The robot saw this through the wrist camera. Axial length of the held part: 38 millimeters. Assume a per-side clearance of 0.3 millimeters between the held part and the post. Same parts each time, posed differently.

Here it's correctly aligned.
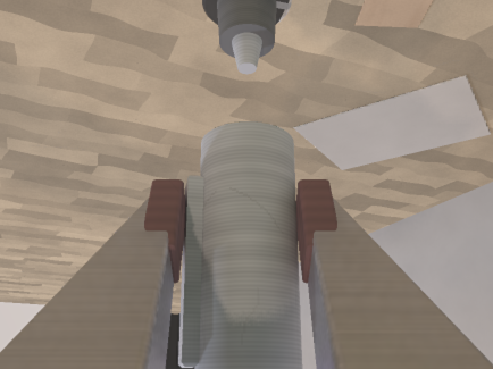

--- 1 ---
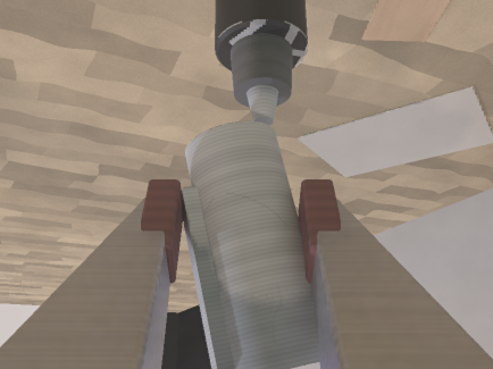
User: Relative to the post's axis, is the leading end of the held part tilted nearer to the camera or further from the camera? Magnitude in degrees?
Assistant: 0.8° nearer
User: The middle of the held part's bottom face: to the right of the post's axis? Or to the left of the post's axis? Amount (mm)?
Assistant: 6 mm left
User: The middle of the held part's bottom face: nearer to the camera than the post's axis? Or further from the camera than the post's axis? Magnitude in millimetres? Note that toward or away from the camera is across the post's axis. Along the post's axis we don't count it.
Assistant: 0 mm
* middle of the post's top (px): (263, 122)

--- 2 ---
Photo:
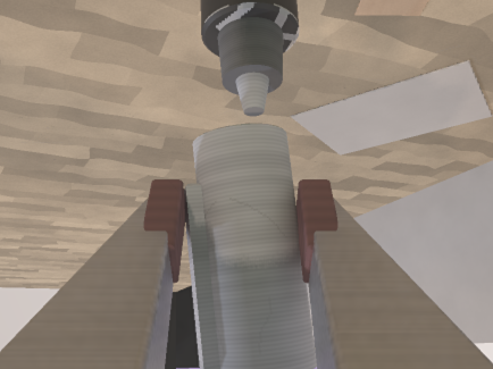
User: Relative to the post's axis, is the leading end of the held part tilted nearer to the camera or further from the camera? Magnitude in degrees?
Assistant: 7.7° nearer
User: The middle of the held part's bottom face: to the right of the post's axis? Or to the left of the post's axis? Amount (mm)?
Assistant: 3 mm left
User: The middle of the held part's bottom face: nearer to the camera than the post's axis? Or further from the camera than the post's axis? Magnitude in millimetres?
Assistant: 2 mm further
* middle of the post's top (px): (253, 111)

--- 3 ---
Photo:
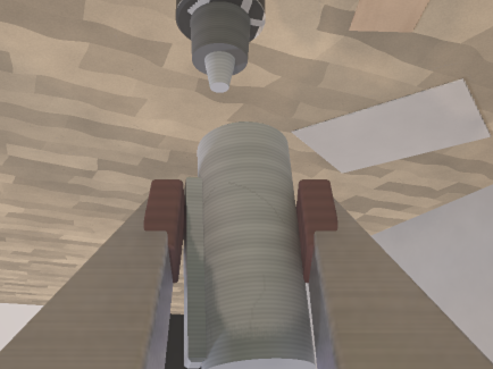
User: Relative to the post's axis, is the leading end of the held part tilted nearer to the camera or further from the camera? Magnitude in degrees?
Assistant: 9.2° further
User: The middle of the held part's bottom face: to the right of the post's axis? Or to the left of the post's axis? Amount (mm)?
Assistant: 4 mm right
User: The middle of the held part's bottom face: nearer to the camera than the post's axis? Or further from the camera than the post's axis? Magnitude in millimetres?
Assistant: 1 mm further
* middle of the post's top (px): (219, 87)

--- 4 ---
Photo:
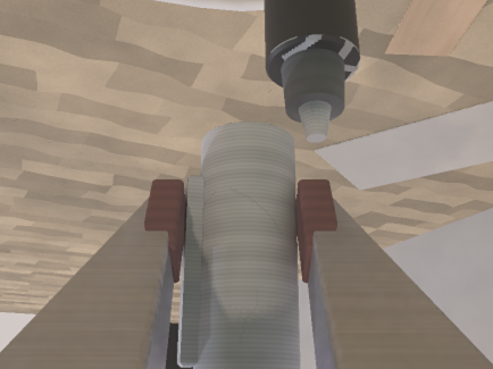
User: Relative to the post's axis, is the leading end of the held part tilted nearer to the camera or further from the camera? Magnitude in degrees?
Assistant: 1.1° nearer
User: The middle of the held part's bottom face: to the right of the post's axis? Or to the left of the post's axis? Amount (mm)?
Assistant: 12 mm left
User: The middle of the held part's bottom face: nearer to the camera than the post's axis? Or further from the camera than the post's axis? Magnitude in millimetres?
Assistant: 1 mm nearer
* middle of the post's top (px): (316, 138)
